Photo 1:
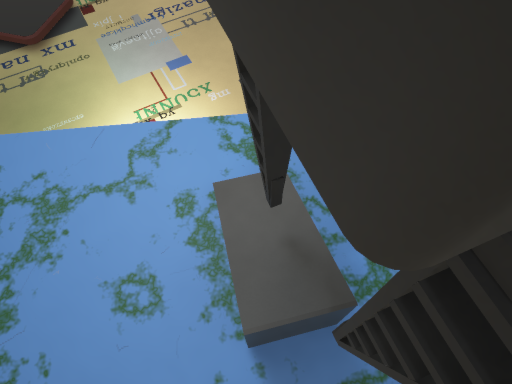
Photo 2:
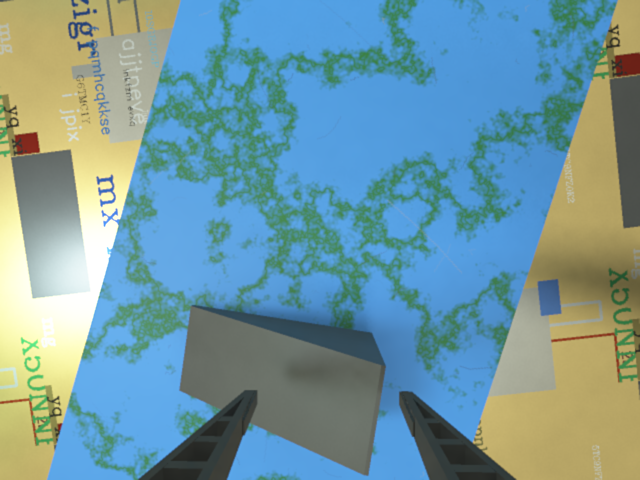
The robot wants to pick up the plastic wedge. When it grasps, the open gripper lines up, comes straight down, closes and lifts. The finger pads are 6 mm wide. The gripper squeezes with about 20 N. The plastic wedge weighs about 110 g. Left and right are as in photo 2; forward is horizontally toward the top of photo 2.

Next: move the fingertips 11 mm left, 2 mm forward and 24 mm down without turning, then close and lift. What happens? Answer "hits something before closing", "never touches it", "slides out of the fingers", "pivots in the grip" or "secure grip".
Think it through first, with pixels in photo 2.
Open fingertips: (244, 369) and (365, 370)
Their height above the table: 26 mm
Way in: a finger hits the plastic wedge at (375, 397).
Answer: hits something before closing
